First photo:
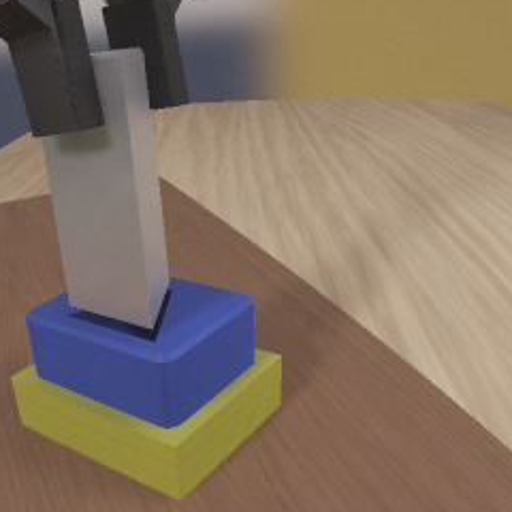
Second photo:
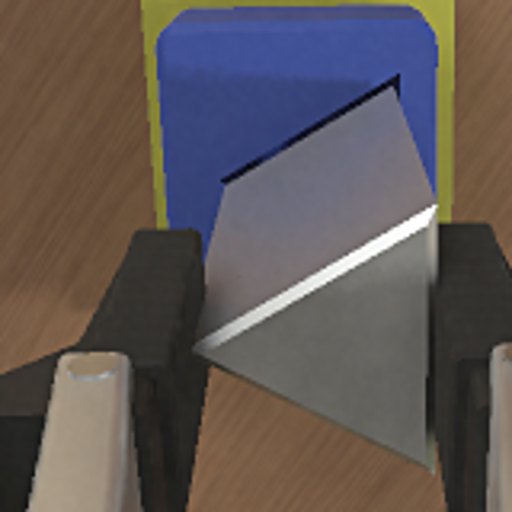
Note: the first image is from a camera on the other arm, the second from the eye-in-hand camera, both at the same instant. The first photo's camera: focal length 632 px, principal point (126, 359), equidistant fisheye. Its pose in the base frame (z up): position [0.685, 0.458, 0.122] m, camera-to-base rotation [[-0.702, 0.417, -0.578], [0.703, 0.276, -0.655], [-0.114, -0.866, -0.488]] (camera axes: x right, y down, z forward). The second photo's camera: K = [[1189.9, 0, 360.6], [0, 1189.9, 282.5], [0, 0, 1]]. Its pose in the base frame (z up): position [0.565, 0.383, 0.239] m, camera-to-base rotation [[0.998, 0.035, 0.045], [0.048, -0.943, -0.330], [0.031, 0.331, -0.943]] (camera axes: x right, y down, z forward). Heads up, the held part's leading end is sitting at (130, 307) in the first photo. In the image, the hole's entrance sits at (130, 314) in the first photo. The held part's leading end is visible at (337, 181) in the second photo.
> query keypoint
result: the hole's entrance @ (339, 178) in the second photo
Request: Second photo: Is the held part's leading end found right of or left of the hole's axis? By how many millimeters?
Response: 0.4 mm left

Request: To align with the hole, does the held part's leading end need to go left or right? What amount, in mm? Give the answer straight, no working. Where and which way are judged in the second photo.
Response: 0.4 mm right
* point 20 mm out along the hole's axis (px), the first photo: (123, 251)
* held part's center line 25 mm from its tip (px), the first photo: (120, 227)
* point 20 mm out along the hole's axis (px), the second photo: (341, 210)
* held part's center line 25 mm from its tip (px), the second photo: (341, 223)
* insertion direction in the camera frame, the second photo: [-0.03, -0.33, 0.94]
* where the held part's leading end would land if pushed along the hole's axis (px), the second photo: (337, 178)
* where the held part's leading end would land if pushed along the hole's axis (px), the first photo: (131, 313)
